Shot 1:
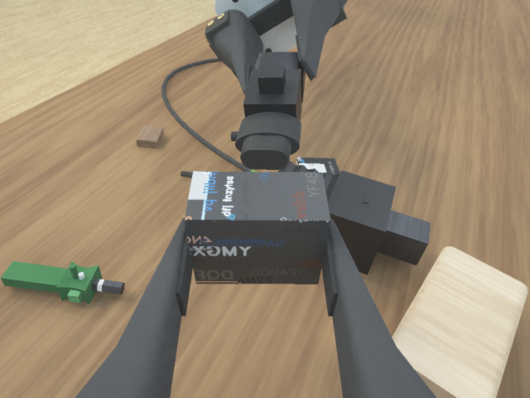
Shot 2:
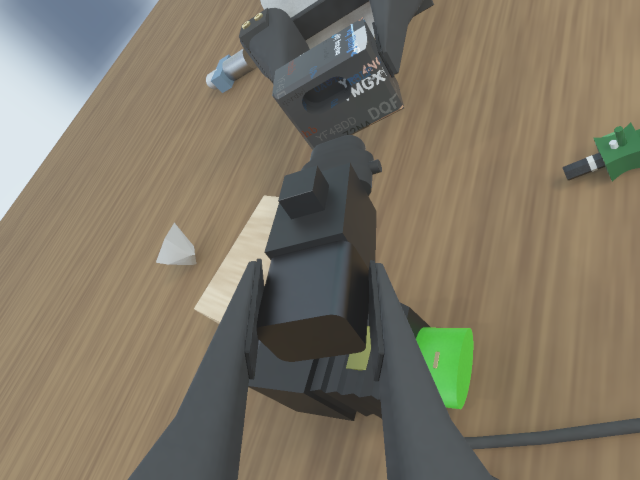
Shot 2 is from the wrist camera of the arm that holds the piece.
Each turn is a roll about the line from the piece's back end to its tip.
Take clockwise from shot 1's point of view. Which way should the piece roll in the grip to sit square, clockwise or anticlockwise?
anticlockwise

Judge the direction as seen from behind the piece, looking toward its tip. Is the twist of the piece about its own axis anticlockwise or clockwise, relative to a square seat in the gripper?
anticlockwise

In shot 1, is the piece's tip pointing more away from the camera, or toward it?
toward
